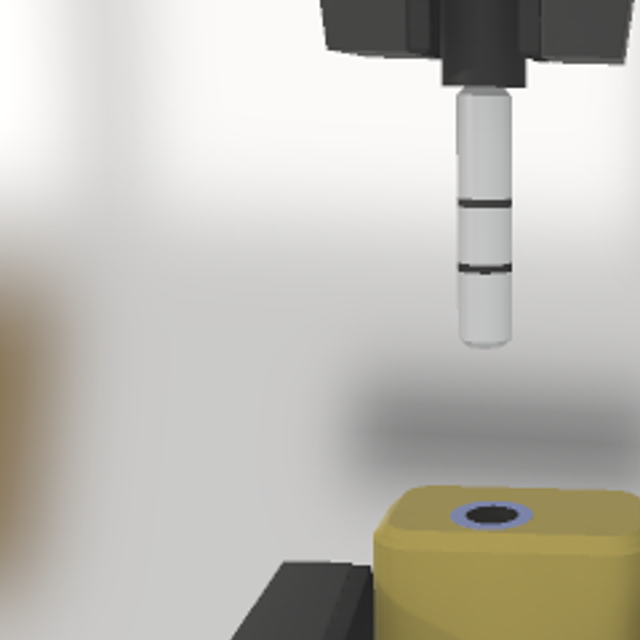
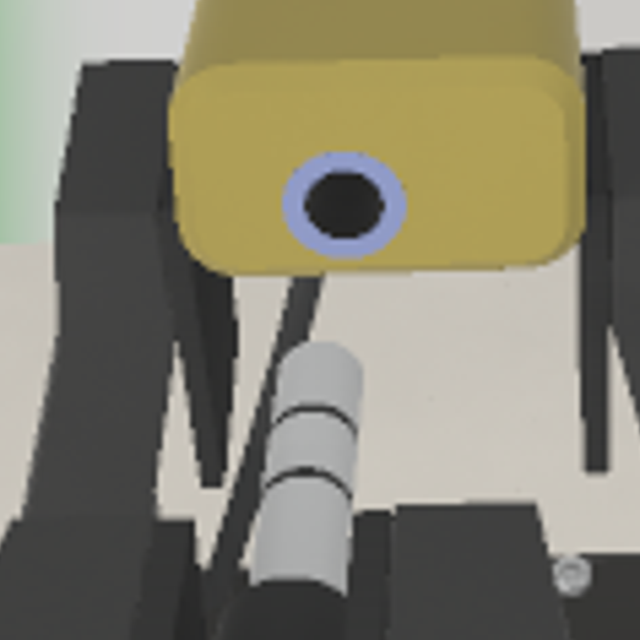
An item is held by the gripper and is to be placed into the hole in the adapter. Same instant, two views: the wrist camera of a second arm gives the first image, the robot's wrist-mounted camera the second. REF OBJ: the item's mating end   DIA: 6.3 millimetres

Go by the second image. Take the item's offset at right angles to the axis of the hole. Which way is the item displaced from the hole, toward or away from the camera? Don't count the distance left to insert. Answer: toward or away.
away
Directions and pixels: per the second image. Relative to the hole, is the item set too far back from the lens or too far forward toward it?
Too far back from the lens, 1.6 mm.
